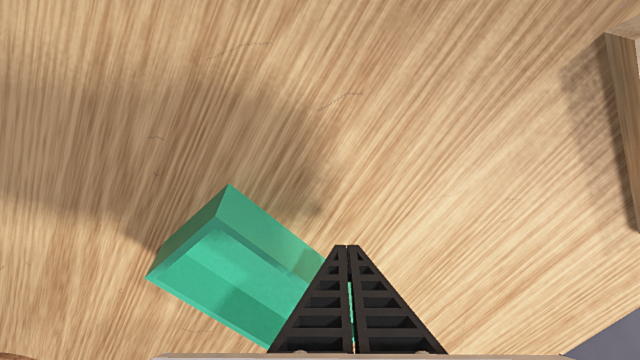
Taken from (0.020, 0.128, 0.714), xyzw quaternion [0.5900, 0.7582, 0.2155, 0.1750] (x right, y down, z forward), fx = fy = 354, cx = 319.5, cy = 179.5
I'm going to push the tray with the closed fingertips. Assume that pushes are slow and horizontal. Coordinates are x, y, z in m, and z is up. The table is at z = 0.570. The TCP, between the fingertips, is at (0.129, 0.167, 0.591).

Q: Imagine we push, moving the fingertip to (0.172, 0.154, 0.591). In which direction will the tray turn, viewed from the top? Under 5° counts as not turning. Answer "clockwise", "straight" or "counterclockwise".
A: clockwise

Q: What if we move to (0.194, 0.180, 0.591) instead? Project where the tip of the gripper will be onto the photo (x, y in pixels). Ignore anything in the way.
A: (337, 336)

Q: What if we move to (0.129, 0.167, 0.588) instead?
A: (346, 244)

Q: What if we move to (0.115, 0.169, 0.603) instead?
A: (362, 246)
